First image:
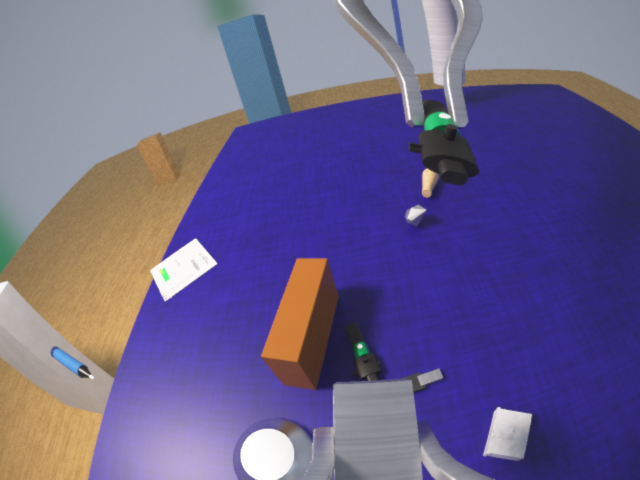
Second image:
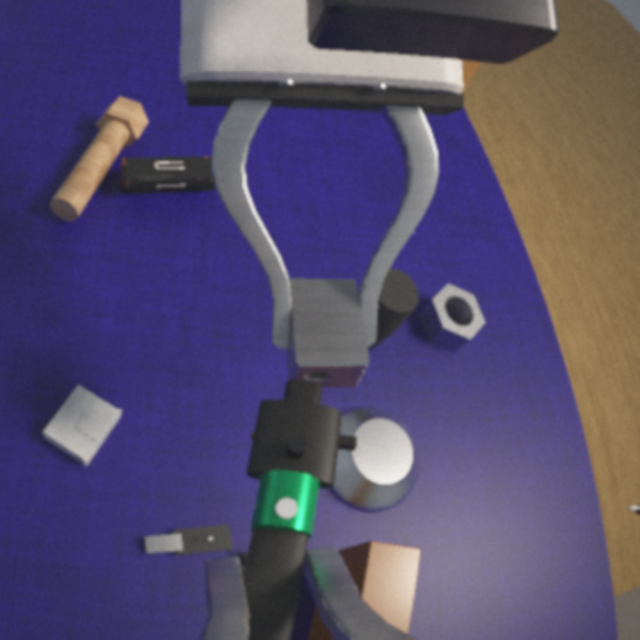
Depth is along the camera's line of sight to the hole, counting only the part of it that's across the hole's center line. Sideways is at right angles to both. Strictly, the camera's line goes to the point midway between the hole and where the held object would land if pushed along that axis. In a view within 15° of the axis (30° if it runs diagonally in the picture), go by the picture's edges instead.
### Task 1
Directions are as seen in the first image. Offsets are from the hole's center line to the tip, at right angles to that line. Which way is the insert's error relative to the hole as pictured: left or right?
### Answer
Right
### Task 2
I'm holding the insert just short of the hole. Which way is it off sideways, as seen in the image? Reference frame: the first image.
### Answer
Right.
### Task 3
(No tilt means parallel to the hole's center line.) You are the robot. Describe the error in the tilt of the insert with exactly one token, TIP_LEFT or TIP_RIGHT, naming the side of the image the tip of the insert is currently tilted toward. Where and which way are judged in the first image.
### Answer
TIP_LEFT
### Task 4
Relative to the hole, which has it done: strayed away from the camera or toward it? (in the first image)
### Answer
toward
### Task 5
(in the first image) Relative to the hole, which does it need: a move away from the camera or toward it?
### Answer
away
